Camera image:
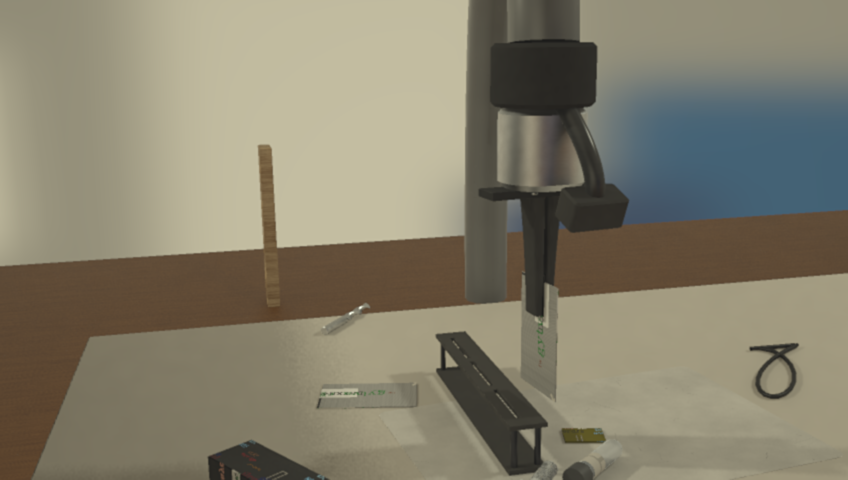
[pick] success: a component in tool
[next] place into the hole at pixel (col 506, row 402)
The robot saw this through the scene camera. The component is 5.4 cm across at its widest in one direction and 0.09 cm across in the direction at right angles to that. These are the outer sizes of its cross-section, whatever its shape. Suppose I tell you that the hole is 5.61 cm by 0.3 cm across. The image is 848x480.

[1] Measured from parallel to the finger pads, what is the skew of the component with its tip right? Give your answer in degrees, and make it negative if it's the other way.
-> 0.0
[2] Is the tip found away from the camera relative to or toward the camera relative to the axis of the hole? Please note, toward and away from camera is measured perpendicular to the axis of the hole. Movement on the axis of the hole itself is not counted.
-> away
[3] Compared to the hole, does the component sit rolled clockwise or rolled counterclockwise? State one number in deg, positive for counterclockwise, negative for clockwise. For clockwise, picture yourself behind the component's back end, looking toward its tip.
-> 8.0
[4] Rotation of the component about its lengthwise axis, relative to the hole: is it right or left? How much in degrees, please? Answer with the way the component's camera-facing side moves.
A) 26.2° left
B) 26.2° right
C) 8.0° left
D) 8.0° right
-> D
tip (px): [537, 389]
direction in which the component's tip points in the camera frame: [0.01, 0.98, 0.21]
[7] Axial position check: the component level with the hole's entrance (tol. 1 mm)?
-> no
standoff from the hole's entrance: 9 mm
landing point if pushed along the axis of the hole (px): [537, 401]
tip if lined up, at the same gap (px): [506, 391]
